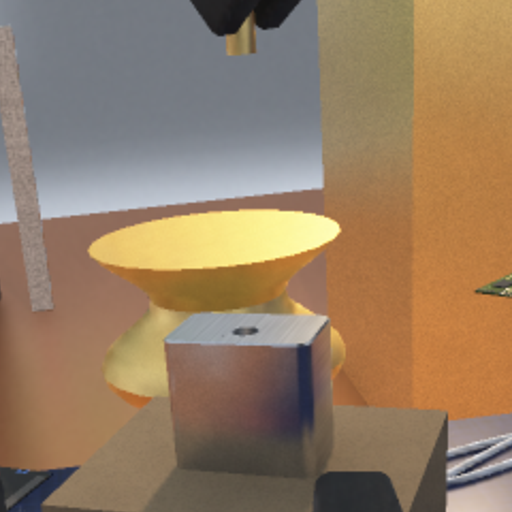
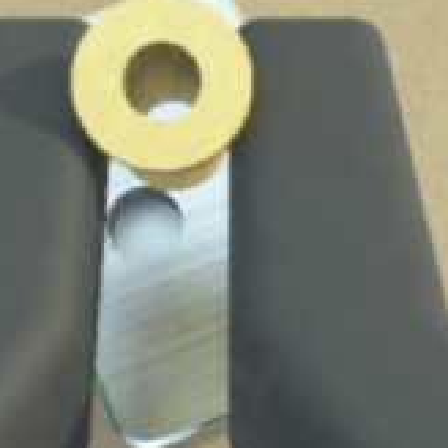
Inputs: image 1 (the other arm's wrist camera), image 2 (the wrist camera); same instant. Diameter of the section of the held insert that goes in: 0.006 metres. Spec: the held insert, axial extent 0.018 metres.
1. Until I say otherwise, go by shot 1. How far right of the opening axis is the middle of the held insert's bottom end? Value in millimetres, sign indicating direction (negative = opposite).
3

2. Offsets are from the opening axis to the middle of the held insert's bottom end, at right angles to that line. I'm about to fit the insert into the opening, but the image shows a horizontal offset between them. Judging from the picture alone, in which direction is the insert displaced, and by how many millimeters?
Right, 3 mm.

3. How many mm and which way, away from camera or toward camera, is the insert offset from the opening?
2 mm away from the camera.

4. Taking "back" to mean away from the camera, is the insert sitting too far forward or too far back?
too far back

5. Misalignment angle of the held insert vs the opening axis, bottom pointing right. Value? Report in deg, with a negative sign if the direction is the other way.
0

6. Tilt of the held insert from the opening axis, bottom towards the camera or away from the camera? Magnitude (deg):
0 degrees
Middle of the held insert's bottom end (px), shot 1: (241, 53)
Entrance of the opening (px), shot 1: (245, 331)
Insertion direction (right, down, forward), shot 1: [0.09, 0.90, 0.43]
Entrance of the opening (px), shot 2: (144, 224)
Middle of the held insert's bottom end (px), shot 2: (173, 135)
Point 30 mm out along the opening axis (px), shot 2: (125, 180)
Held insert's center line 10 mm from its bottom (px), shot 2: (167, 107)
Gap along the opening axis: 57 mm
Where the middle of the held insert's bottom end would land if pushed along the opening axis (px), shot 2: (193, 234)
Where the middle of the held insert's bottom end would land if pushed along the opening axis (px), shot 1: (259, 326)
